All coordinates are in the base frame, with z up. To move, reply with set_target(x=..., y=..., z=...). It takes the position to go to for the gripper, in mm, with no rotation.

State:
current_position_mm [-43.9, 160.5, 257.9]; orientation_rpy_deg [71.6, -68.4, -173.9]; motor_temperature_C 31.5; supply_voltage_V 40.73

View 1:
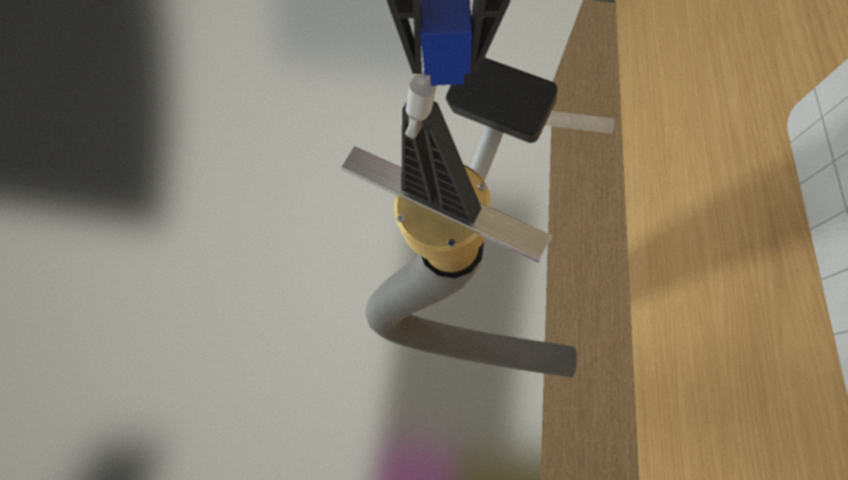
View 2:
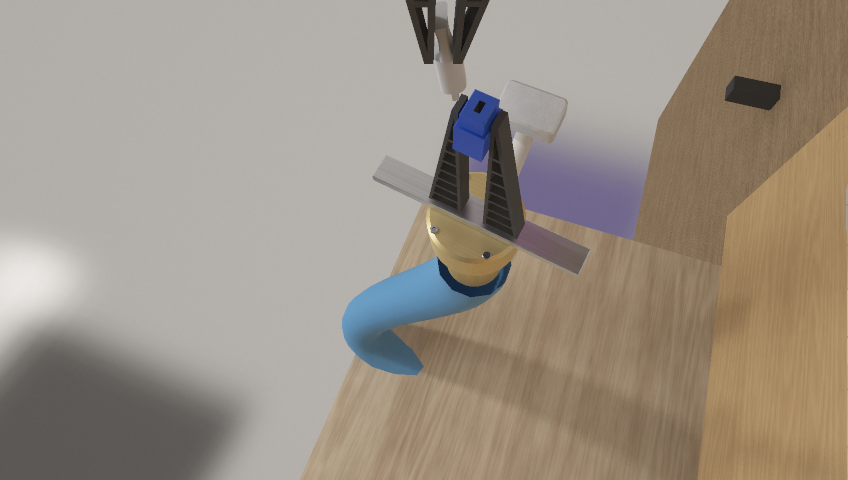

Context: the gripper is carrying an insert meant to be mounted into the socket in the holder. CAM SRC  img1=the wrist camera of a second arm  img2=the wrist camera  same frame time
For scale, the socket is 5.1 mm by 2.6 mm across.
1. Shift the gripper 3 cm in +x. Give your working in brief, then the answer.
Now at [-43.9, 160.5, 257.9]
Move by [30.0, 0.0, 0.0]
x: -43.9 + 30.0 = -13.9
y: 160.5 + 0.0 = 160.5
z: 257.9 + 0.0 = 257.9
Final answer: set_target(x=-13.9, y=160.5, z=257.9)
